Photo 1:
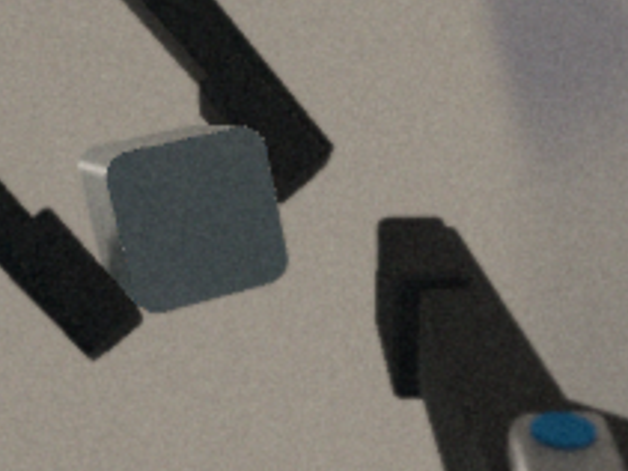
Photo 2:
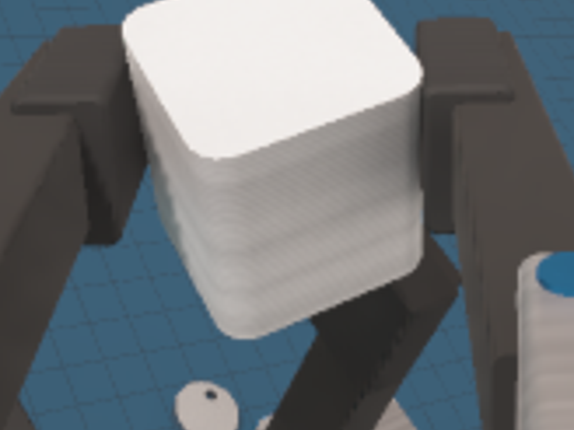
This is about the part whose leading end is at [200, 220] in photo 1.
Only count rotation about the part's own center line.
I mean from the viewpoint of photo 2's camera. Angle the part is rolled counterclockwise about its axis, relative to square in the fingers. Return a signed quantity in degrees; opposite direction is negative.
26
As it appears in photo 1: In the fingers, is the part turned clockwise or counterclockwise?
clockwise
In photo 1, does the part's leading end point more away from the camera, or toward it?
toward
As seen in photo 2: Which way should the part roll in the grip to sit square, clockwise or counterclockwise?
clockwise
